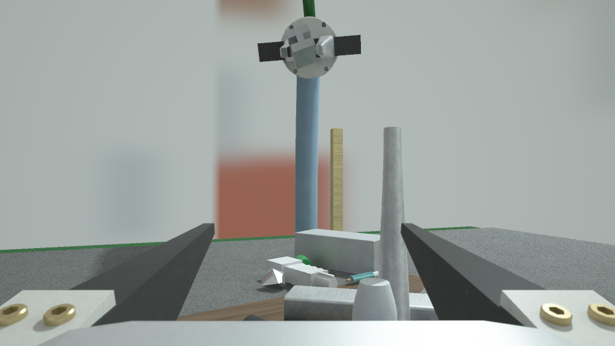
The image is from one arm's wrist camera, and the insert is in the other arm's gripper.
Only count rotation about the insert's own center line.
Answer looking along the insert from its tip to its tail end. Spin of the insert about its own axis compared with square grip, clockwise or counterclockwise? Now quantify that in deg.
16° counterclockwise

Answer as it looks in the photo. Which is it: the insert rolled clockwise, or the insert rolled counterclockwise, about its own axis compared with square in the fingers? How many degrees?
16° counterclockwise
